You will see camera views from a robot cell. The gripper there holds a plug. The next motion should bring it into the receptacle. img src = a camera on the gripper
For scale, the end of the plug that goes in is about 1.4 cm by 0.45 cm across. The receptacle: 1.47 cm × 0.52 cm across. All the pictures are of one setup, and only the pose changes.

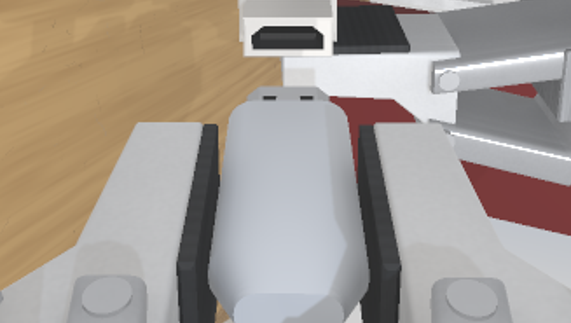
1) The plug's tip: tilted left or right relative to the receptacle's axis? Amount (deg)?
0°
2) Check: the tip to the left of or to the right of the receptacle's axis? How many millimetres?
0.0 mm
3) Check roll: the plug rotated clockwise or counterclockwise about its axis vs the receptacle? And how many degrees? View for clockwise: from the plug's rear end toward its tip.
0°
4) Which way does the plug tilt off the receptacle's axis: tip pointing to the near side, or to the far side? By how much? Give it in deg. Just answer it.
0°

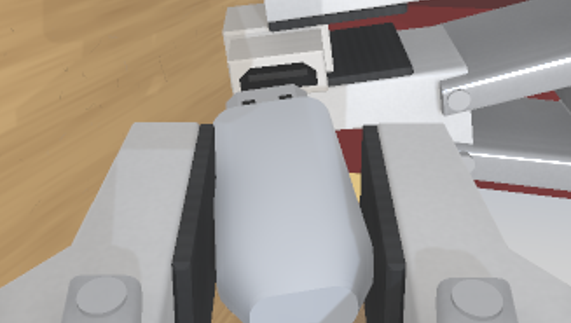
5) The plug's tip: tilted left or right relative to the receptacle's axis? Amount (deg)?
6° left
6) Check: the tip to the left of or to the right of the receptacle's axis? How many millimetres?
2.0 mm left
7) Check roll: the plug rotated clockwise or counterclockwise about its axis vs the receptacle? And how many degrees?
2° clockwise
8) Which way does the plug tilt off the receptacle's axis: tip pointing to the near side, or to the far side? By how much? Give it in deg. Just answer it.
1° to the far side

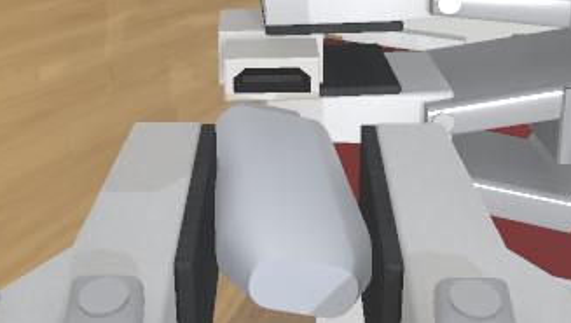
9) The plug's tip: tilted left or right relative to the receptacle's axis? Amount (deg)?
4° left
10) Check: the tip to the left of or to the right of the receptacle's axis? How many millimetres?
1.2 mm left
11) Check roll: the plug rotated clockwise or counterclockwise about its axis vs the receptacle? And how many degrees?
15° clockwise
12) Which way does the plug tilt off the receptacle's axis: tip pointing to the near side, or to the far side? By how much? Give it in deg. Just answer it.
5° to the far side

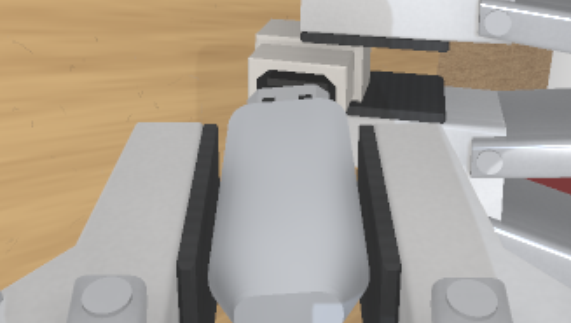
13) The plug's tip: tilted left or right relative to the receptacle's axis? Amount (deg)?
13° left
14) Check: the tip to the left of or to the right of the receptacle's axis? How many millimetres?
0.0 mm
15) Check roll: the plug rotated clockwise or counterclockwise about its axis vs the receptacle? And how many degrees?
5° counterclockwise
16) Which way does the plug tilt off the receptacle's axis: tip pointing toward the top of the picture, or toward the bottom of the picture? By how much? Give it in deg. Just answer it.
9° up

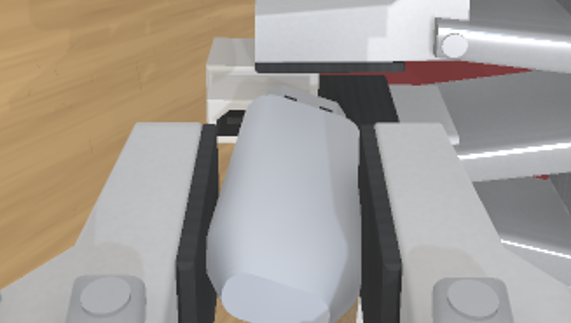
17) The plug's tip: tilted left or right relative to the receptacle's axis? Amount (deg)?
4° right
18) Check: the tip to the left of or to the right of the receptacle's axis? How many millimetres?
8.0 mm right
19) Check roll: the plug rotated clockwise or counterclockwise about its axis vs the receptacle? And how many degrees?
16° clockwise
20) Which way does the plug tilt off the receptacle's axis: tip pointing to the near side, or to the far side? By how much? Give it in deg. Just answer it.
2° to the far side
